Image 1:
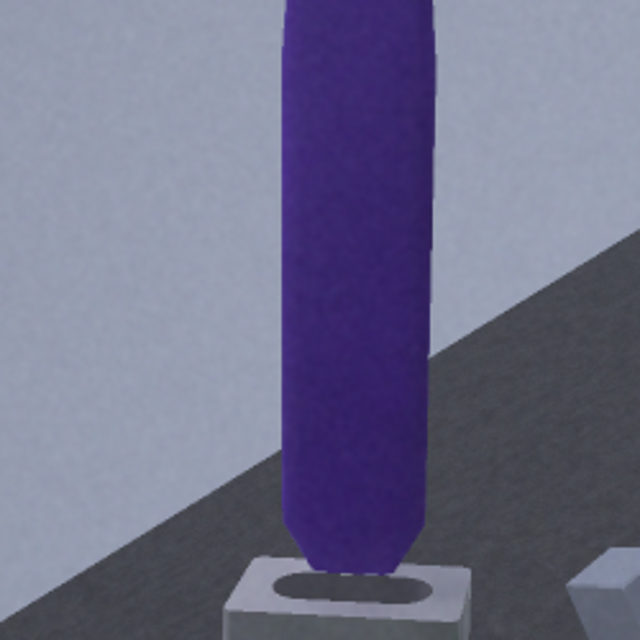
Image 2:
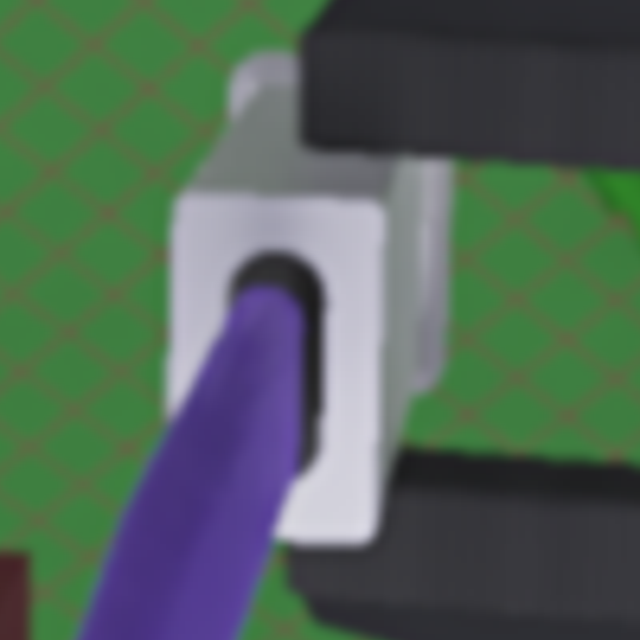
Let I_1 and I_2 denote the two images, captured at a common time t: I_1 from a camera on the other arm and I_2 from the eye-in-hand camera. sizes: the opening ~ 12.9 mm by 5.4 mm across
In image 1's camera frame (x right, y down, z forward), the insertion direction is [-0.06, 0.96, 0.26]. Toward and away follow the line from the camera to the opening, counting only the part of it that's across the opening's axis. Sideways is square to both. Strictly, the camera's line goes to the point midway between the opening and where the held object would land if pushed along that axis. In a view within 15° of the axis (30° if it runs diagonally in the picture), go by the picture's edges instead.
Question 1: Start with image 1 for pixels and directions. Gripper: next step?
It's lined up and straight, so slide it straight in.
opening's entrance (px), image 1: (352, 587)
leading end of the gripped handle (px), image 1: (353, 568)
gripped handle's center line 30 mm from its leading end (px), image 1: (357, 196)
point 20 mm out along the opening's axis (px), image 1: (356, 347)
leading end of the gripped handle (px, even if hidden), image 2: (271, 376)
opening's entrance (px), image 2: (274, 369)
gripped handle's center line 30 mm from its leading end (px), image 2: (196, 544)
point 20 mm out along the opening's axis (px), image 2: (229, 471)
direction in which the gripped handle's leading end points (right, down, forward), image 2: [-0.03, -0.14, 0.99]
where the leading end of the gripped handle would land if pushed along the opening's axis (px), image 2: (274, 368)
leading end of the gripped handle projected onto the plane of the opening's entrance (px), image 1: (353, 587)
